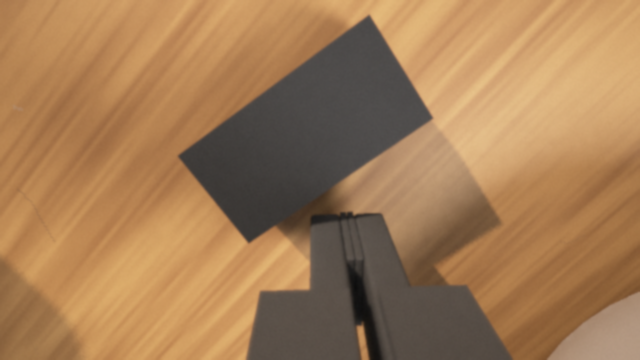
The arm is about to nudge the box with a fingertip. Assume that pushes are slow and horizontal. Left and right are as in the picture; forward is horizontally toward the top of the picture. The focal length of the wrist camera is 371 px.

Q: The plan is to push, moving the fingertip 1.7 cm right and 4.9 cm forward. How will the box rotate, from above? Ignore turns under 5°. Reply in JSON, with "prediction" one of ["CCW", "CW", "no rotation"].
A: {"prediction": "CCW"}

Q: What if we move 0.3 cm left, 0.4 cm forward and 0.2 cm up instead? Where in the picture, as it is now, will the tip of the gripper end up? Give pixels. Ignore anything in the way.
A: [338, 233]

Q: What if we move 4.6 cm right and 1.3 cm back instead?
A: [472, 274]

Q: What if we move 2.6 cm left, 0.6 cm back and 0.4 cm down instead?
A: [273, 251]

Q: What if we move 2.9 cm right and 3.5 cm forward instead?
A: [435, 143]
